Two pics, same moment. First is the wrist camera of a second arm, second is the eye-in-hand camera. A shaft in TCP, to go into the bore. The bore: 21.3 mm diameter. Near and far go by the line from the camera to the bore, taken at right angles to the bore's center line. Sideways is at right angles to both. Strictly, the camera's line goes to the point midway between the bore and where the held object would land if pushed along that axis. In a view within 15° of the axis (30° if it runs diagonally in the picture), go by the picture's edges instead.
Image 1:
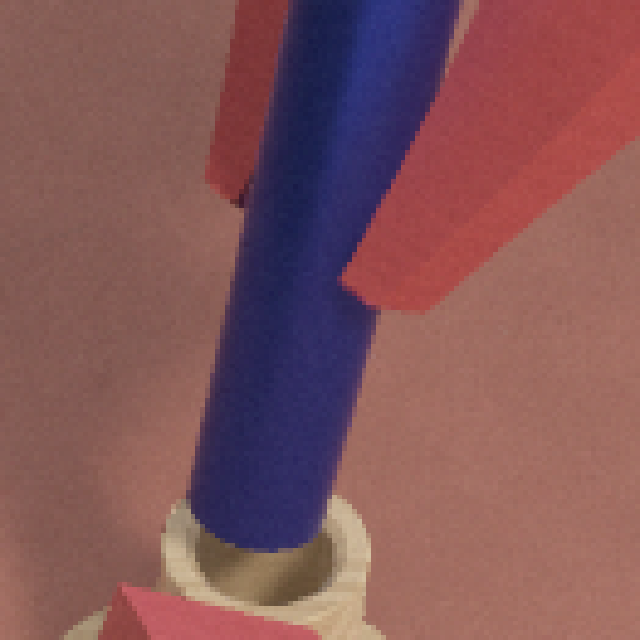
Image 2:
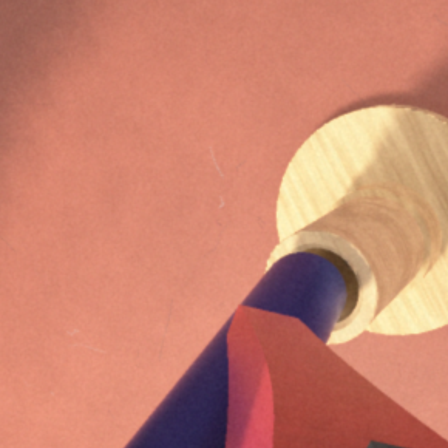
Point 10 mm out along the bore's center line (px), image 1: [269, 501]
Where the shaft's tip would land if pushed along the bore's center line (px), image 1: [251, 541]
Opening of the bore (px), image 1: [265, 545]
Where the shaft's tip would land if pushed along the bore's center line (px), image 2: [316, 280]
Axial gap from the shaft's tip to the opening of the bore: 0.006 m
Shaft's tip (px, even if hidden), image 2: [306, 288]
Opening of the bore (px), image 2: [317, 288]
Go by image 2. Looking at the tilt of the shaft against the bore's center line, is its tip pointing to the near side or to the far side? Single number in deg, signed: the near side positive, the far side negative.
-6
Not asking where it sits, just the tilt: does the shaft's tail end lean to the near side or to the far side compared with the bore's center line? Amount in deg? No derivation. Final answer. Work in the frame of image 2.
Near side, 6 degrees
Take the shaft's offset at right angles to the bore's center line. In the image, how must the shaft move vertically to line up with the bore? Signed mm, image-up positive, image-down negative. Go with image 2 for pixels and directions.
-2 mm
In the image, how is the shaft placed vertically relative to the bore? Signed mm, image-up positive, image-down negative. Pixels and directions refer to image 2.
+2 mm
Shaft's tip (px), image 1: [253, 513]
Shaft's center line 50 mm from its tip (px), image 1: [319, 234]
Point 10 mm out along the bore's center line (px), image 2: [301, 301]
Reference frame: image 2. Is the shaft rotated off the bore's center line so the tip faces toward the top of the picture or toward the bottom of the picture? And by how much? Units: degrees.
Up, 9 degrees
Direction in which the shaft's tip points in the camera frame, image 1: [-0.10, 0.76, 0.65]
